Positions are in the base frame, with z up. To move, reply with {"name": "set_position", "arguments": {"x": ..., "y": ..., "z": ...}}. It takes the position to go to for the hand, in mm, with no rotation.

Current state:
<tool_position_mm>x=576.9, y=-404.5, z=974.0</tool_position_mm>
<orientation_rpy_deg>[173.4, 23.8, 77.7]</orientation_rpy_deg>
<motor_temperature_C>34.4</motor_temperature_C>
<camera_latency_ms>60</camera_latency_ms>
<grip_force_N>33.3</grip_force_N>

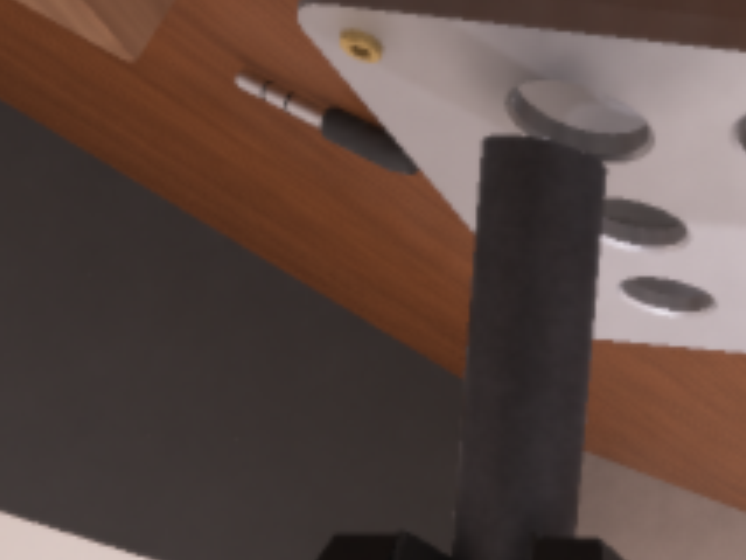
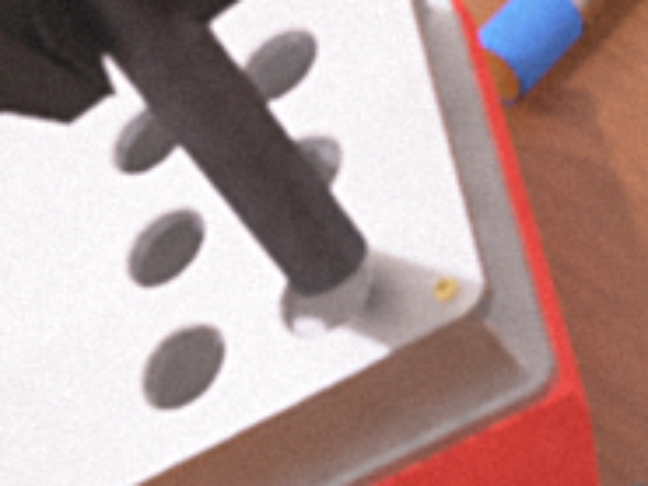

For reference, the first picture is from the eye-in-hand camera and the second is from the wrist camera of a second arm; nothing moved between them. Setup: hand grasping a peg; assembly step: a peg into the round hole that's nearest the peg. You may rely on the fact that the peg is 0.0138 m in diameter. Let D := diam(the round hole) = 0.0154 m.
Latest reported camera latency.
60 ms
